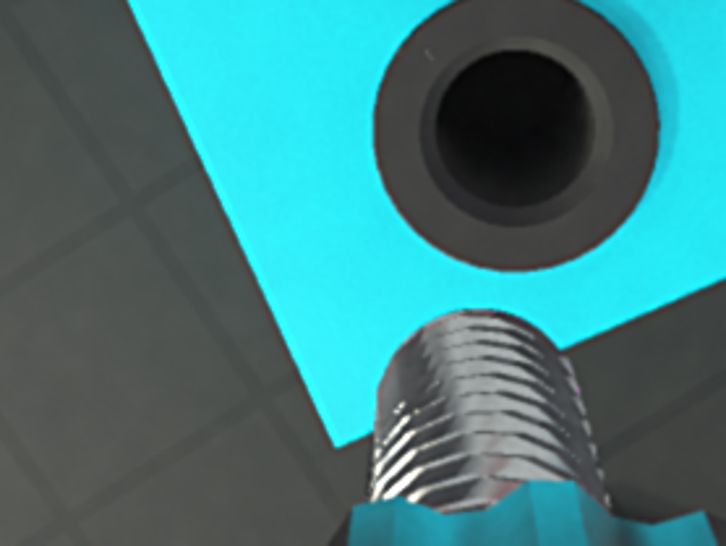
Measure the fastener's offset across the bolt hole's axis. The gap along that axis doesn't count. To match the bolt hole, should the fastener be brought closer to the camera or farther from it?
Closer

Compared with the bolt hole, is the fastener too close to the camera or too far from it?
Too far

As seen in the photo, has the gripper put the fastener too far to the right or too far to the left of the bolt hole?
It has put it too far to the left.
